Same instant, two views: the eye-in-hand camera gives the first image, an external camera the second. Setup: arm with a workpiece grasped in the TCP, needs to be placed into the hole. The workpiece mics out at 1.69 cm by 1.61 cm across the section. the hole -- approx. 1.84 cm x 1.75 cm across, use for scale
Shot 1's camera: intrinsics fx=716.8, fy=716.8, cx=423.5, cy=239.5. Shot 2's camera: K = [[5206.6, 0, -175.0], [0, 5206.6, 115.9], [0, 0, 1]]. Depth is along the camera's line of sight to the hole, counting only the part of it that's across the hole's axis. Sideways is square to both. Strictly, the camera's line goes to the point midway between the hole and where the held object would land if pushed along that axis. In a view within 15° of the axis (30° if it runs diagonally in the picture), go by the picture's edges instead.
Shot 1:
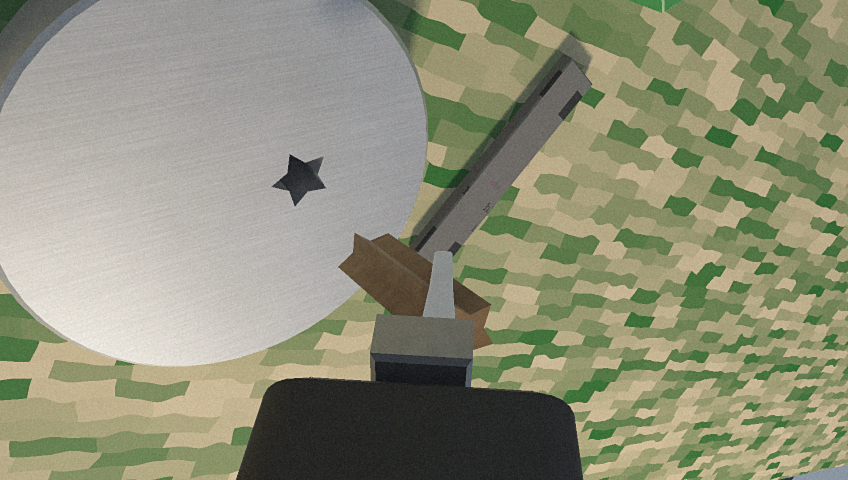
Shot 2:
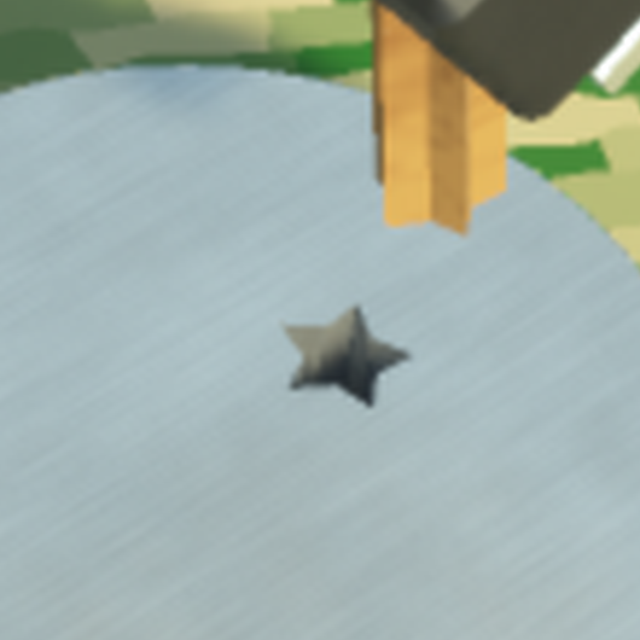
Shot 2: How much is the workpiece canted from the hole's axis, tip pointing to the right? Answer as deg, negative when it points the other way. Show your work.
Tip at [436, 197]
20 mm back along its center line: [434, 72]
If it were straight, that would be at [457, 88]
The difference has a component of 25.5 px to the left
At about 8.12 px/mm, that's 25.5 / 8.12 = 3.1 mm
Its rear end leans asin(3.1 / 20) = 9° that way, so its tip points to the right
Answer: 9

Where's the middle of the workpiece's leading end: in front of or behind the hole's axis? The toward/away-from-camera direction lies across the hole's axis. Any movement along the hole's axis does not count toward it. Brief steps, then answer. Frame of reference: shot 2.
Shot 2: tip at [436, 197], hole at [342, 355]
Shot 1: tip at [367, 257], hole at [301, 178]
Let g be the gap along the axis, d the offset away from shot 2's camera, and s the offset to the right in shot 2
s ≈ 8.2 mm
In shot 2 it looks 21.9 mm out along the axis: 0.66 g + 0.75 d - 0.01 s = 21.9
In shot 1 it looks -1.1 mm across the axis (right is positive): 0.99 d + 0.14 s = -1.1
Solving: g = 35.9 mm, d = -2.3 mm
Answer: In front

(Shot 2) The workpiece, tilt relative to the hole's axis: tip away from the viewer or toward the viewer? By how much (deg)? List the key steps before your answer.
Tip at [436, 197]
20 mm back along its center line: [434, 72]
If it were straight, that would be at [457, 88]
The difference has a component of 14.1 px away from the viewer
At about 5.75 px/mm, that's 14.1 / 5.75 = 2.5 mm
Its rear end leans asin(2.5 / 20) = 7° that way, so its tip points toward the viewer
Answer: 7 degrees toward
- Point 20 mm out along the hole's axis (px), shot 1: [329, 210]
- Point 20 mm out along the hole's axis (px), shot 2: [360, 255]
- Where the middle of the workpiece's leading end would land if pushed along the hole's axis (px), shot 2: [401, 379]
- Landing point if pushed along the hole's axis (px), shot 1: [313, 197]

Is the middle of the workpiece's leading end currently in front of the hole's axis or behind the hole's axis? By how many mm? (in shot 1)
8.4 mm behind

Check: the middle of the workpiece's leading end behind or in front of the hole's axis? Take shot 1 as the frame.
Behind
